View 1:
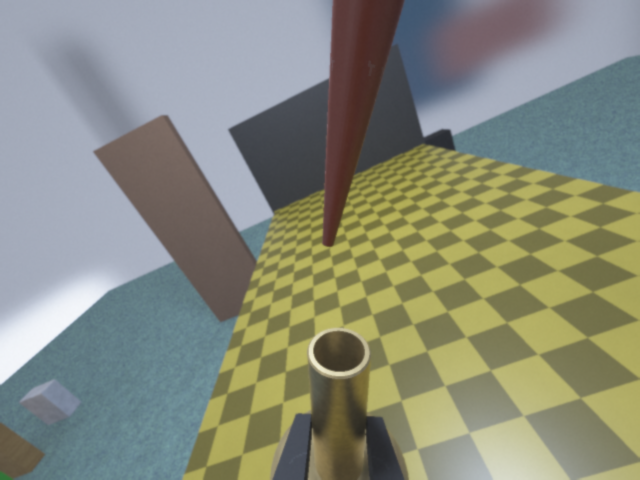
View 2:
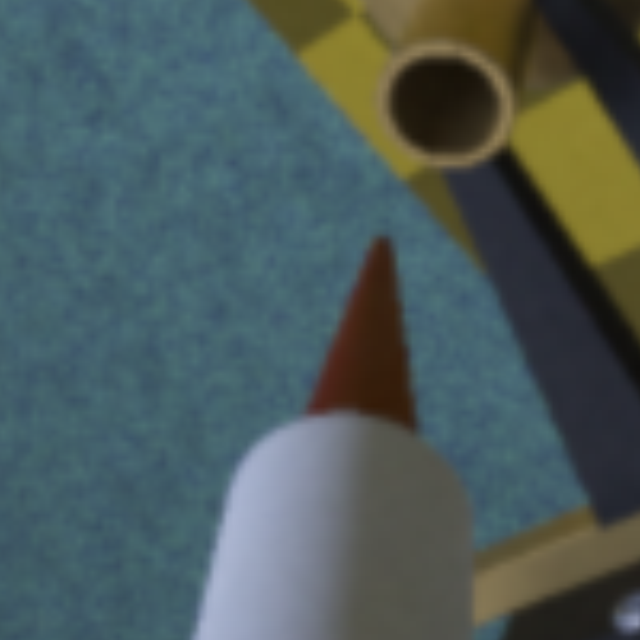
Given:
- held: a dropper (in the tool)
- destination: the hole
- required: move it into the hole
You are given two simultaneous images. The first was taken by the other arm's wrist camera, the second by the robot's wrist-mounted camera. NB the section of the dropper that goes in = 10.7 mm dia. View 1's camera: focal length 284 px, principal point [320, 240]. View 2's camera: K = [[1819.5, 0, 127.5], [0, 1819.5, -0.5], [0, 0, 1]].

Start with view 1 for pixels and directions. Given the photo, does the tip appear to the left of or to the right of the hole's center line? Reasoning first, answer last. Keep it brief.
Tip at [327, 244], hole at [338, 349]
Gap along the axis ≈ 27.4 mm
Pushed straight in, it lands at [329, 351]
Its miss has a component of 8.9 px to the left
Scale that way ≈ 4.4 px/mm
Offset = 8.9 / 4.4 = 2.0 mm
=> Left
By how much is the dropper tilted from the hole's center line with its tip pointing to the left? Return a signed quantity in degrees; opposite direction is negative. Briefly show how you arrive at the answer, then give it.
Tip at [327, 244]
30 mm back along its center line: [359, 51]
If it were straight, that would be at [324, 49]
The difference has a component of 35.3 px to the right
At about 7.36 px/mm, that's 35.3 / 7.36 = 4.8 mm
Its rear end leans asin(4.8 / 30) = 9° that way, so its tip points to the left
=> 9
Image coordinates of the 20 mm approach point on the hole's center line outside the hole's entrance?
[338, 276]
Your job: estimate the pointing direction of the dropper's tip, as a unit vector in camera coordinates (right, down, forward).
[-0.13, 0.88, 0.46]
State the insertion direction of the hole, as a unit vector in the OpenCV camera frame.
[0.03, 0.89, 0.45]
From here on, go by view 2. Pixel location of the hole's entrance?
[444, 106]
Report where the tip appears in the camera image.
[382, 245]
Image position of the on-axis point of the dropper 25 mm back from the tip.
[366, 379]
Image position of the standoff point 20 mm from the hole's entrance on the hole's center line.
[411, 194]
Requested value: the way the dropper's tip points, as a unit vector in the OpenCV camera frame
[0.18, -0.29, 0.94]
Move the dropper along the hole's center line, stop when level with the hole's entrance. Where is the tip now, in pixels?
[430, 118]
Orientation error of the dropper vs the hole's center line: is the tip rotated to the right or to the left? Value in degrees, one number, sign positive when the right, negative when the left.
-6
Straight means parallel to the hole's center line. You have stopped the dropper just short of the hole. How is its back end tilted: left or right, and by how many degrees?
Right, 6°
